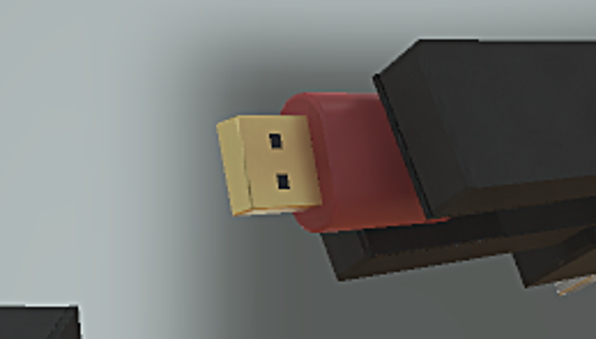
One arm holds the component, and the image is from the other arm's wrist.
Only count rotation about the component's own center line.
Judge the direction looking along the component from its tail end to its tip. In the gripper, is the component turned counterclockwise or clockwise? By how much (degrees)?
14 degrees counterclockwise
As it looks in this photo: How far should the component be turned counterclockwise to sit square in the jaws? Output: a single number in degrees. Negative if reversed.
14
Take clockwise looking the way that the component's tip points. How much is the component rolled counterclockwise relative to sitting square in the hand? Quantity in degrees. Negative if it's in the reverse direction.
14
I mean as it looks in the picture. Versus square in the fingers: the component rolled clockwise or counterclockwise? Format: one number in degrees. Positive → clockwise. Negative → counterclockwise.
14
